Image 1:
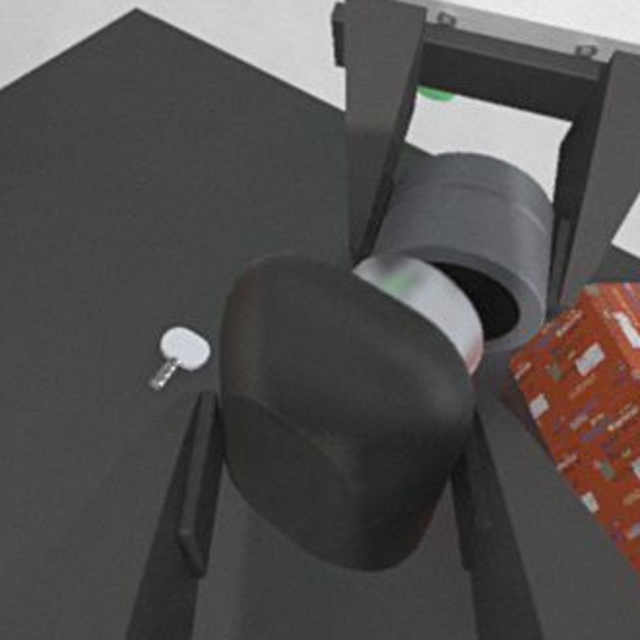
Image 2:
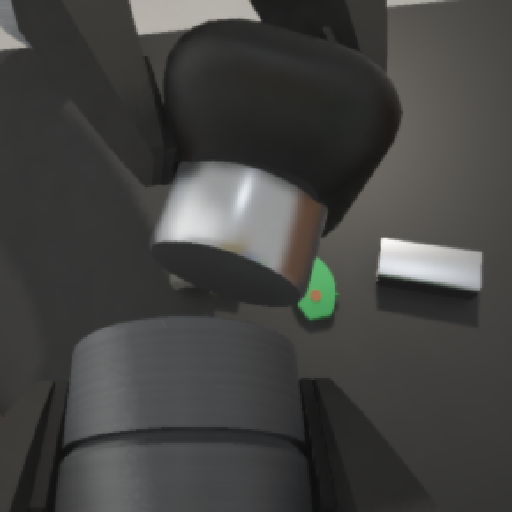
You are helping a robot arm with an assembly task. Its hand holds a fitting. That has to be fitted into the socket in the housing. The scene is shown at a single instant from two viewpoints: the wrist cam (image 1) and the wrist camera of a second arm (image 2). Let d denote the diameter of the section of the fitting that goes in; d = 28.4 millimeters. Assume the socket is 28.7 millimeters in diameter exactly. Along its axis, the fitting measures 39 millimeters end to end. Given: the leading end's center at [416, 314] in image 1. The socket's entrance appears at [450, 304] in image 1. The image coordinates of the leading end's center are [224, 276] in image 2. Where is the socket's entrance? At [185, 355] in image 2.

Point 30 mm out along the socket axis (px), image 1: [421, 445]
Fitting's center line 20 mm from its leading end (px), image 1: [356, 388]
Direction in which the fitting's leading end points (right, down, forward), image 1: [0.55, -0.46, 0.70]
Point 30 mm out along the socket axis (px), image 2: [186, 208]
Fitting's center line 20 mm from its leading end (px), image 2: [256, 177]
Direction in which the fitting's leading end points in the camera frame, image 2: [-0.31, 0.85, -0.43]
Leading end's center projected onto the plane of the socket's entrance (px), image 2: [226, 336]
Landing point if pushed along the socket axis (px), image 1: [427, 270]
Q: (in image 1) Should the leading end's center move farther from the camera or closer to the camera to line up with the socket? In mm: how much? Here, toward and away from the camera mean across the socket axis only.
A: 10 mm farther
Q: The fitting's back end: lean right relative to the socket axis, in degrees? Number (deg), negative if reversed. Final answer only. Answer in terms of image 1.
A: -19
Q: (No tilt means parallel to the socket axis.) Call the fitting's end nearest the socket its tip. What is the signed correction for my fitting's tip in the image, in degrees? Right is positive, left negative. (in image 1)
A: -19°
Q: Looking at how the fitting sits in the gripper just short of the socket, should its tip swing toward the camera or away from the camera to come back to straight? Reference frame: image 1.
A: Its tip should swing 10° toward the camera.
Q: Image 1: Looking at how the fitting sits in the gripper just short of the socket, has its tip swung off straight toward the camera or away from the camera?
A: Its tip has swung 10° away from the camera.
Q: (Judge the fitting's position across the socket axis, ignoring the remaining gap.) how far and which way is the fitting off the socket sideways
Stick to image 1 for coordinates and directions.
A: 6 mm left
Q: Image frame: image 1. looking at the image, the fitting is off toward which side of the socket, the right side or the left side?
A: the left side
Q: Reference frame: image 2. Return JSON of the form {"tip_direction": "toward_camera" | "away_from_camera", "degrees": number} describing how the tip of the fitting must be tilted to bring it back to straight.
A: {"tip_direction": "toward_camera", "degrees": 8}
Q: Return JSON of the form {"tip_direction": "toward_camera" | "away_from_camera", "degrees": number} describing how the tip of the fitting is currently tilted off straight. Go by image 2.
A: {"tip_direction": "away_from_camera", "degrees": 8}
